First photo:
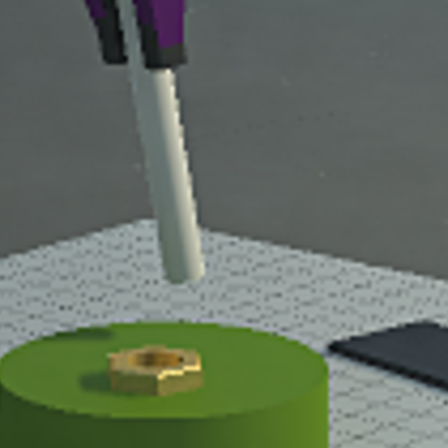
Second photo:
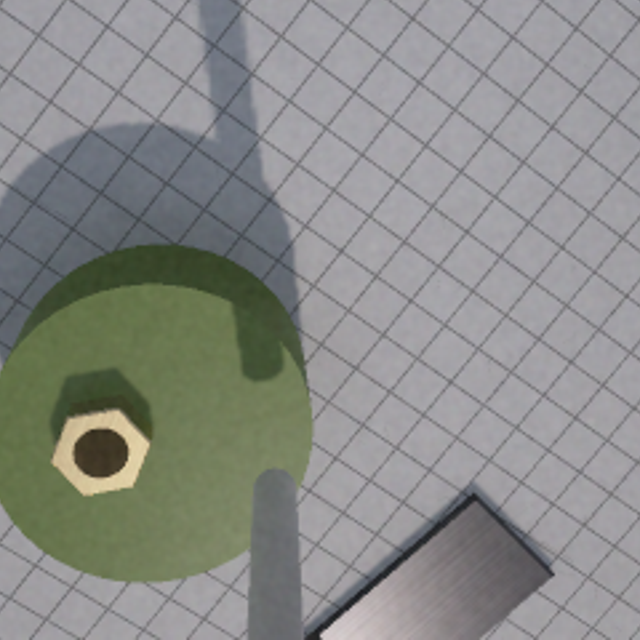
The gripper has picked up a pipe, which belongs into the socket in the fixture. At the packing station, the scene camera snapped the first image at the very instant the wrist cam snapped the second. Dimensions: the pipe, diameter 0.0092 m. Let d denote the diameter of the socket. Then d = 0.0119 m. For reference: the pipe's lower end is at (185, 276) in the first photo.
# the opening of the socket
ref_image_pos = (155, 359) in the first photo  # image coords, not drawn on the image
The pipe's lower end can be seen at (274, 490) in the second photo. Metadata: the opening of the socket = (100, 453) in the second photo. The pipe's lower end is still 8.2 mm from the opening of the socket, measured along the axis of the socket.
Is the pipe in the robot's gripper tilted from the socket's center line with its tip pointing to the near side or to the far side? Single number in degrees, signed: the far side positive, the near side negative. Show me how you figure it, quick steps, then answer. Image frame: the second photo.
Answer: If it were straight, the pipe would be seen about 40° from end-on
It's seen about 32° from end-on
Its back end leans 40 - 32 = 8° to the near side, so its tip points to the far side
Answer: 8

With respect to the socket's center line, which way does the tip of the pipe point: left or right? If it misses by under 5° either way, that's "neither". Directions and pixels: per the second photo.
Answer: neither

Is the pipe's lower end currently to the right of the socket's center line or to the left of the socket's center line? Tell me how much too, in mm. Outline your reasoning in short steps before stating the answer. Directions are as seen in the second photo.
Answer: Tip at (274, 490), socket at (100, 453)
Gap along the axis ≈ 8.2 mm
Pushed straight in, it lands at (273, 461)
Its miss has a component of 172.6 px right
Scale that way ≈ 4.64 px/mm
Offset = 172.6 / 4.64 = 37.2 mm
Answer: Right, 37.2 mm
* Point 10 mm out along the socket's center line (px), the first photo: (154, 313)
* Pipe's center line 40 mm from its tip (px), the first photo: (156, 104)
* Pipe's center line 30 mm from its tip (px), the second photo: (275, 601)
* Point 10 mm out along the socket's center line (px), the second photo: (92, 488)
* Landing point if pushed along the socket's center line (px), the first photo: (185, 312)

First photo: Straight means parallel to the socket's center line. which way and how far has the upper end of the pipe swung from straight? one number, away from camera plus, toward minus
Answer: -2°

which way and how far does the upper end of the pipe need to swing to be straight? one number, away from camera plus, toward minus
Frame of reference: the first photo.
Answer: +2°

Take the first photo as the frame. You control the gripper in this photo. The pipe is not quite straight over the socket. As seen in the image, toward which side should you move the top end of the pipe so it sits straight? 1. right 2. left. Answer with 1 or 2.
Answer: 1
